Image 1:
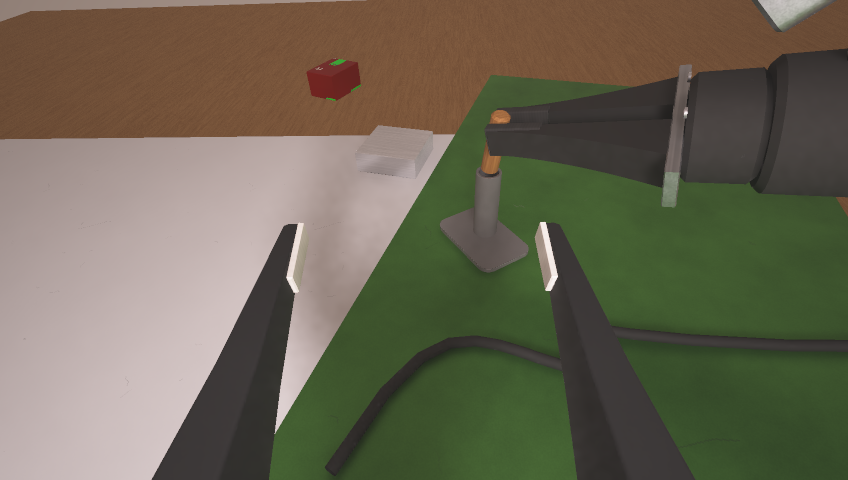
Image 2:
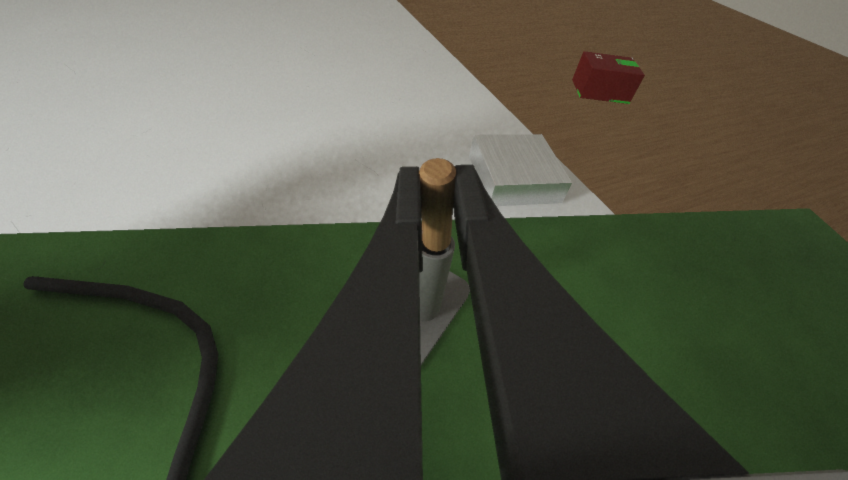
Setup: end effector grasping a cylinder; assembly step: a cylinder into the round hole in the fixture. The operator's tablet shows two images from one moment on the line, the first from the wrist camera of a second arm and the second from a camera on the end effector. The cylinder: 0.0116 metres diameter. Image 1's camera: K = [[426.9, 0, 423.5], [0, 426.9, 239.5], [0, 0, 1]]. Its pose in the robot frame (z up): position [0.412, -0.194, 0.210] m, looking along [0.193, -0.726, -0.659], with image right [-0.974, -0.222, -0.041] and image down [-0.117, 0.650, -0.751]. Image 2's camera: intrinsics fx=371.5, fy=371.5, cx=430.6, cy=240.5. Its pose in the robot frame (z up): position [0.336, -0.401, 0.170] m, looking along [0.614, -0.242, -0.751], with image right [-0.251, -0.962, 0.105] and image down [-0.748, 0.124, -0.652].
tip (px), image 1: (489, 169)
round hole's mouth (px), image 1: (488, 171)
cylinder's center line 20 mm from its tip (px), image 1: (494, 145)
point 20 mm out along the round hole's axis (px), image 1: (490, 144)
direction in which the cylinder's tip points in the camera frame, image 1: [-0.05, 0.63, 0.78]
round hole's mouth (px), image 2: (434, 242)
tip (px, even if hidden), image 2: (436, 240)
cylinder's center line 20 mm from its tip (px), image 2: (437, 212)
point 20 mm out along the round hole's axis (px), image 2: (440, 207)
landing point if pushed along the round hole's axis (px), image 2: (436, 242)
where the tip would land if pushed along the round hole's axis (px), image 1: (489, 170)
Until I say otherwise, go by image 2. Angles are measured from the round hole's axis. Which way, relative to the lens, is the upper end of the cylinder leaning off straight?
Toward the lens
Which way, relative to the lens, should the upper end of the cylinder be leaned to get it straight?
Away from the lens
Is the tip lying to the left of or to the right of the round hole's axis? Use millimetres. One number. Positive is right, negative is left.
0.7
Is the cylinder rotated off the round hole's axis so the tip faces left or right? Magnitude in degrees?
5 deg right
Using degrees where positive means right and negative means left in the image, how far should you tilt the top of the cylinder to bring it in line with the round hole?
5°
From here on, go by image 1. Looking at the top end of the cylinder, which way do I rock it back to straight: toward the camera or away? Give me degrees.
Away from the camera, 9°
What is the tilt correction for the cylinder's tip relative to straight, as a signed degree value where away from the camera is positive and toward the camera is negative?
-9°
